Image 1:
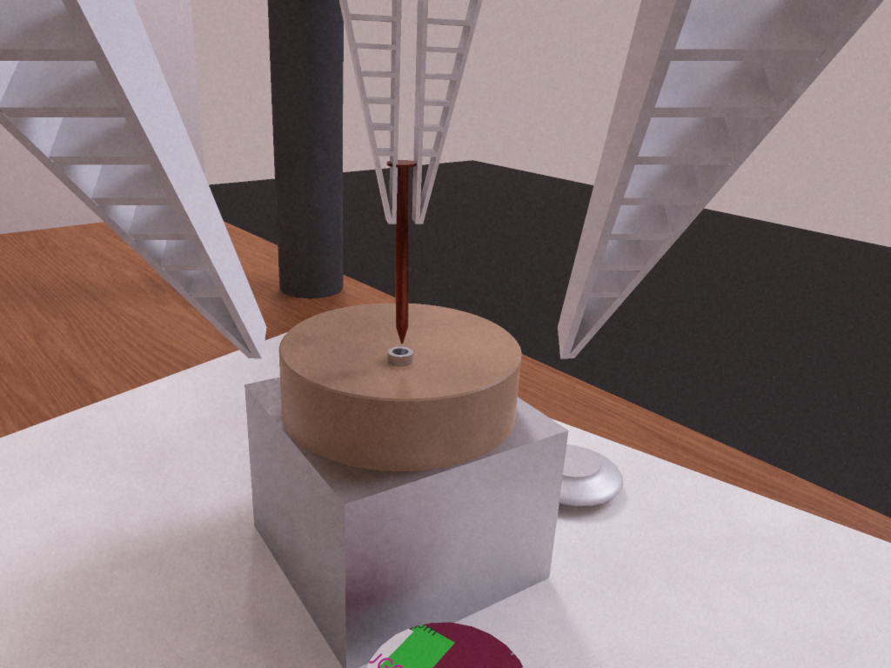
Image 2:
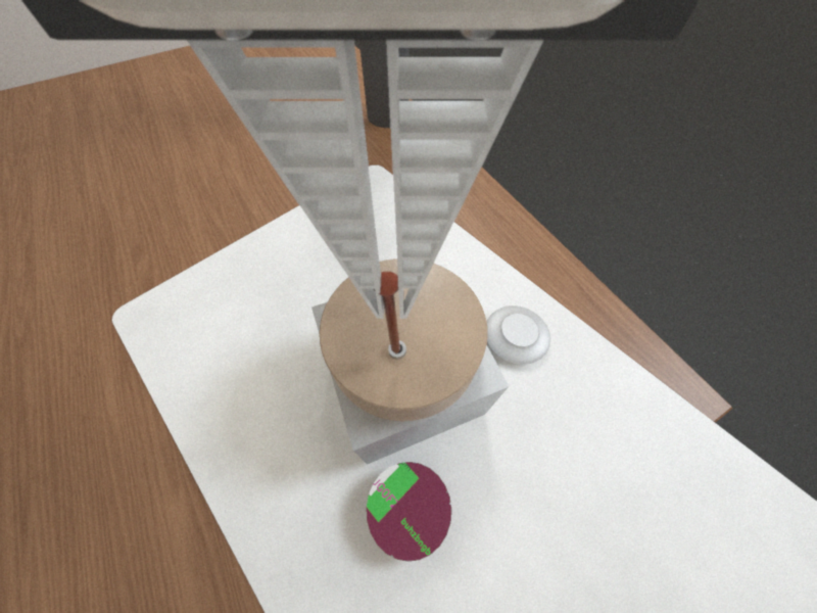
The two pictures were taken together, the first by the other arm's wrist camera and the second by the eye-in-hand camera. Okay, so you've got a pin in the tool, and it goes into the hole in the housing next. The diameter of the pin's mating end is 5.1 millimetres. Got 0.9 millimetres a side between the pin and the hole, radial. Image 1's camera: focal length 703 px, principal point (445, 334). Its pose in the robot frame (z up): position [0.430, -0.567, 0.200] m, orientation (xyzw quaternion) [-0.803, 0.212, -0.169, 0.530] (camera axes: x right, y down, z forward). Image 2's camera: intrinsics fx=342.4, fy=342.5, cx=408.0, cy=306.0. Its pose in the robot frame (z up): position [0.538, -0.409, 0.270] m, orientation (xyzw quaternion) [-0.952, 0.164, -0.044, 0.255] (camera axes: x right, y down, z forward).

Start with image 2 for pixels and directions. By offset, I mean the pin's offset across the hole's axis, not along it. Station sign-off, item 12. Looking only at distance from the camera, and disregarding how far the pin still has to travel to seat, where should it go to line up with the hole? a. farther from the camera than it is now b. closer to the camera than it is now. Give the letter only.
a

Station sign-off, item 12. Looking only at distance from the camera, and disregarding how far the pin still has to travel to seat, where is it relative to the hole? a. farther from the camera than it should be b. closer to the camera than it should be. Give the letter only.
b

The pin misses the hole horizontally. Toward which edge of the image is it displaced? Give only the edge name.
left

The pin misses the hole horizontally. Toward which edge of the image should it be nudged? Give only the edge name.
right

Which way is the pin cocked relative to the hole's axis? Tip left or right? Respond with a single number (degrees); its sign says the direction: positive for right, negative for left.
1

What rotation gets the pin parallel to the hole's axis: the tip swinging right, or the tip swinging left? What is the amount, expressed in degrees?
1° left
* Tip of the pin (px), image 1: (402, 343)
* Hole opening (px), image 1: (400, 351)
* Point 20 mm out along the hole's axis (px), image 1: (401, 306)
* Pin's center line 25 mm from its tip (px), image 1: (402, 285)
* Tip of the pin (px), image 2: (396, 353)
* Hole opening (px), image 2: (397, 348)
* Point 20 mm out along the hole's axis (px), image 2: (396, 334)
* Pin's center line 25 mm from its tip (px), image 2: (393, 335)
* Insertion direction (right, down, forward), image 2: [0.00, 0.50, 0.87]
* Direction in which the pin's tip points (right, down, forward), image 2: [0.02, 0.50, 0.86]
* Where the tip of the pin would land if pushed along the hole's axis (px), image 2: (396, 357)
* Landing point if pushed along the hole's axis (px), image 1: (401, 357)

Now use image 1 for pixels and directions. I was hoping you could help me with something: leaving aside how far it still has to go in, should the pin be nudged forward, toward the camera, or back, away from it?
back

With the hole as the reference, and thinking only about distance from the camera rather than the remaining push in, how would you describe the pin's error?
Closer to the camera than the target

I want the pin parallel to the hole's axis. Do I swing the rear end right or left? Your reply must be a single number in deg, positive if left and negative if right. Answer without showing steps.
-1
